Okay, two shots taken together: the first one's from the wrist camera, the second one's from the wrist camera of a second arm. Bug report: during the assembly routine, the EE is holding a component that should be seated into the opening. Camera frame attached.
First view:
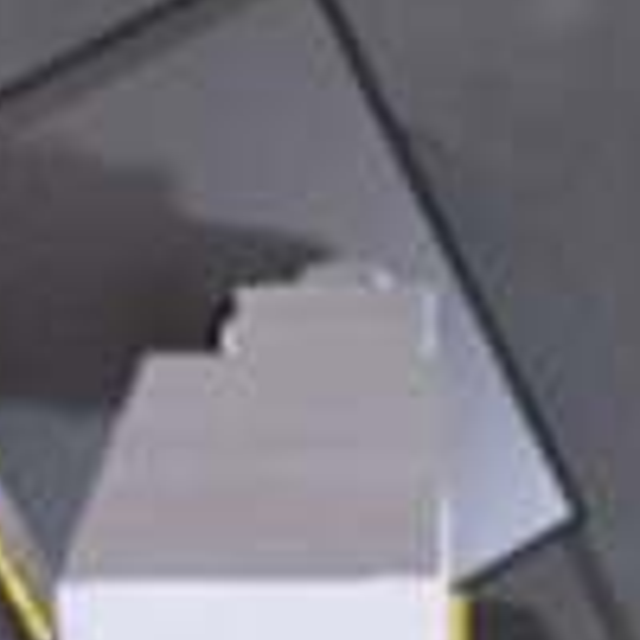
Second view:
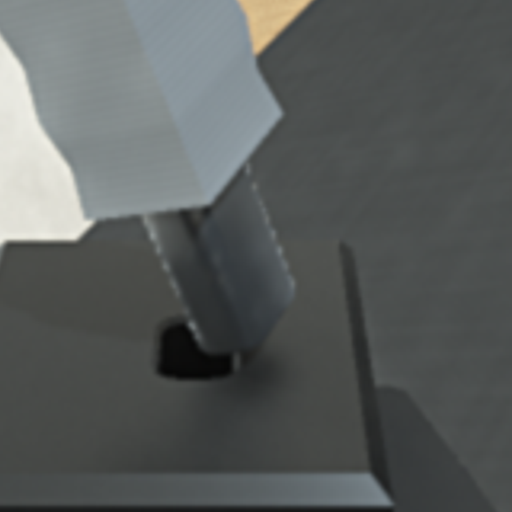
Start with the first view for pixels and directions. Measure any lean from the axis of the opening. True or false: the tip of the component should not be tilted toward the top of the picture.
True
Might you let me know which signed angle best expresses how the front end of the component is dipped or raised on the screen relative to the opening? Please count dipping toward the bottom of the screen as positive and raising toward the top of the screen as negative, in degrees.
-16°
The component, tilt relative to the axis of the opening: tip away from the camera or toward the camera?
Away
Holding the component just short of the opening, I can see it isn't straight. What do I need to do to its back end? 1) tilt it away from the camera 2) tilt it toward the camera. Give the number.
1
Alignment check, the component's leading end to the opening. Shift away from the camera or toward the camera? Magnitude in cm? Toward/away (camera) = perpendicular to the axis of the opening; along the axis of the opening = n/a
0.29 cm toward
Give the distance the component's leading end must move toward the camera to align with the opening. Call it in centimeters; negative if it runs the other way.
0.29
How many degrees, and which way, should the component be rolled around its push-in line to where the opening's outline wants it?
25° counterclockwise.
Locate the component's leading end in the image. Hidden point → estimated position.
x=346, y=336
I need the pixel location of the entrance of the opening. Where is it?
x=278, y=369
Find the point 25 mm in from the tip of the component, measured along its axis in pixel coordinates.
x=330, y=454
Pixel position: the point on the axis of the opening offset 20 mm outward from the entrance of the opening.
x=361, y=403
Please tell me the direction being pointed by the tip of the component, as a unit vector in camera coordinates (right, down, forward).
[-0.01, -0.39, 0.92]
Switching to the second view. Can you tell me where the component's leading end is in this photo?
x=250, y=320
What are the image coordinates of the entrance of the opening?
x=196, y=346
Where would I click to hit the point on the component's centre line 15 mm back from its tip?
x=184, y=163
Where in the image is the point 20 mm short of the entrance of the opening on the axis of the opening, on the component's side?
x=191, y=119
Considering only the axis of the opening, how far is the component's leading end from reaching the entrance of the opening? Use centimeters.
0.24 cm
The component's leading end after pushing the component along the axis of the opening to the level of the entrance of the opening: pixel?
x=249, y=345
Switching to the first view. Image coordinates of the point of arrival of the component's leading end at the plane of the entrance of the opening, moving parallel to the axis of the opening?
x=336, y=332
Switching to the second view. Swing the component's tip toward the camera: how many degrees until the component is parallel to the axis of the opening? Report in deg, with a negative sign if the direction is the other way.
1
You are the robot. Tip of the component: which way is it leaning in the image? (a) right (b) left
a
